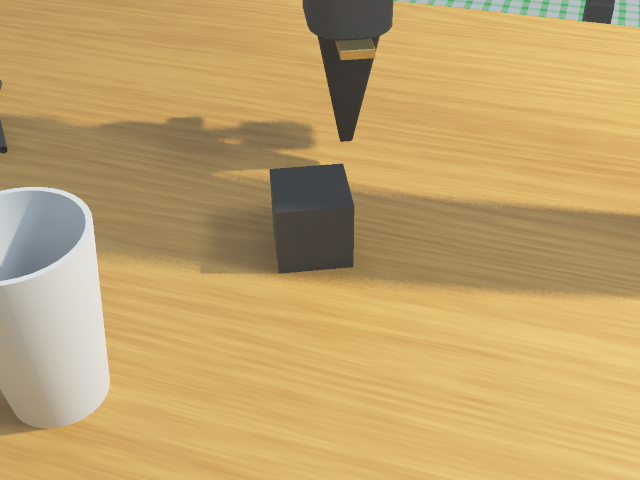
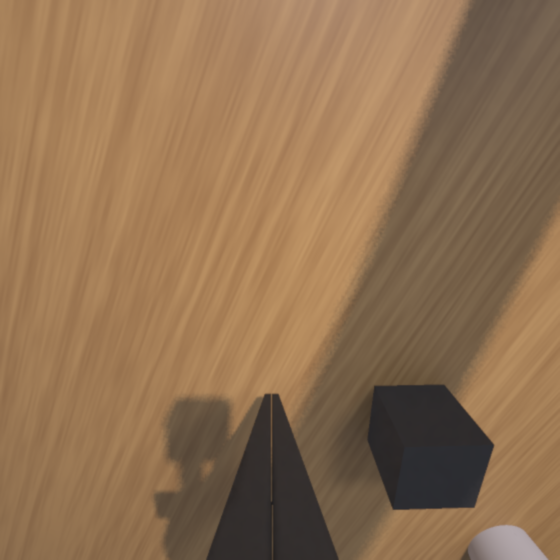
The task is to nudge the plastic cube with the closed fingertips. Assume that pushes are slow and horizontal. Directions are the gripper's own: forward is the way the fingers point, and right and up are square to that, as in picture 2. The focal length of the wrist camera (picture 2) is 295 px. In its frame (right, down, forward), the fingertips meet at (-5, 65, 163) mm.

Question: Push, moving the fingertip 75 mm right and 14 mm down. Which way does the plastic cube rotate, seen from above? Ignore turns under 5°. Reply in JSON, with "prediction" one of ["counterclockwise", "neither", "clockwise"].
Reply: {"prediction": "clockwise"}

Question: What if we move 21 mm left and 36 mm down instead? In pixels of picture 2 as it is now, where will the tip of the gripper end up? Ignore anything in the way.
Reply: (235, 448)

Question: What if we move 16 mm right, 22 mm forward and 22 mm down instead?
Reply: (296, 401)

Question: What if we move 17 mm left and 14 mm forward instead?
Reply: (242, 382)

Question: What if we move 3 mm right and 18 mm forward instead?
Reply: (276, 377)

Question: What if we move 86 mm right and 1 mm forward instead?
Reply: (424, 394)
